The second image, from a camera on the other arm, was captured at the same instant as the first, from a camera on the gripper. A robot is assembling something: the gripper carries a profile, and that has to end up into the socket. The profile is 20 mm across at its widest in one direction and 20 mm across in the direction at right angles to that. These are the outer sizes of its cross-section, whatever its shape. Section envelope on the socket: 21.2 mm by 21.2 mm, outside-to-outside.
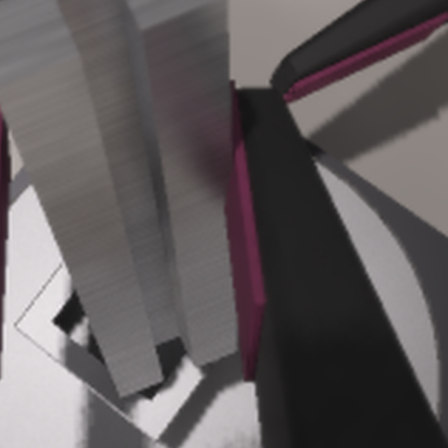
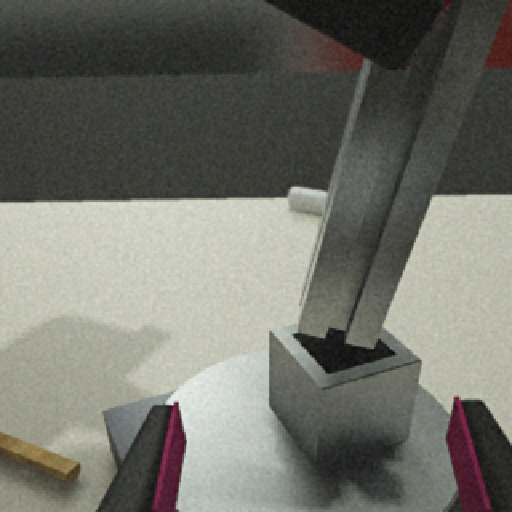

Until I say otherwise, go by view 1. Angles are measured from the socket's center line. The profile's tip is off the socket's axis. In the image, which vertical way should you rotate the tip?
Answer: Up

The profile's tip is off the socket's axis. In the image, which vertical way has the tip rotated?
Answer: Down

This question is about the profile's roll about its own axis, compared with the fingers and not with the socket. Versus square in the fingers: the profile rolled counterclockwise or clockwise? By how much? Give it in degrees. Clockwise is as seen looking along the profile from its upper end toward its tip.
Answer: 21 degrees counterclockwise

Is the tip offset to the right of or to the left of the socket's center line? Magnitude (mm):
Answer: 2.9 mm right

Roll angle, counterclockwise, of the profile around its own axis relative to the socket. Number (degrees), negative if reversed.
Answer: -30

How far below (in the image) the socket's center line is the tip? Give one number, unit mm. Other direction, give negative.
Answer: 1.7

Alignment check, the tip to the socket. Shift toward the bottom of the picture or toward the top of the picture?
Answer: Up

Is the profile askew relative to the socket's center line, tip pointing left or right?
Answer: Right

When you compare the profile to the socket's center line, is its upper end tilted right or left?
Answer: Left
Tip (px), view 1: (154, 316)
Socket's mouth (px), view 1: (137, 311)
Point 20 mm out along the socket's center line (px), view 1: (134, 300)
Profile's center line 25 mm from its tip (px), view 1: (142, 269)
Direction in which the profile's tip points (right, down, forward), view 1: [0.19, 0.46, 0.87]
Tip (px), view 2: (335, 318)
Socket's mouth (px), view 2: (342, 344)
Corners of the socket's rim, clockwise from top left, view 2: (291, 334), (356, 317), (397, 354), (328, 374)
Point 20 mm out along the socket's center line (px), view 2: (348, 279)
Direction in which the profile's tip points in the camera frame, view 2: [-0.17, 0.75, 0.64]
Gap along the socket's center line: 9.2 mm
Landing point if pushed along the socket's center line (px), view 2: (333, 347)
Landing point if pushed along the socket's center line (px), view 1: (154, 320)

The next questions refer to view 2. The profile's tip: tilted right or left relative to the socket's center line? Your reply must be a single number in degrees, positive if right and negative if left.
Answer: -12

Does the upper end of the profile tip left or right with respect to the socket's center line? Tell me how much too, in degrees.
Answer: 12 degrees right

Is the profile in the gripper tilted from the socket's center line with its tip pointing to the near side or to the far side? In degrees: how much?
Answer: 1 degree to the far side
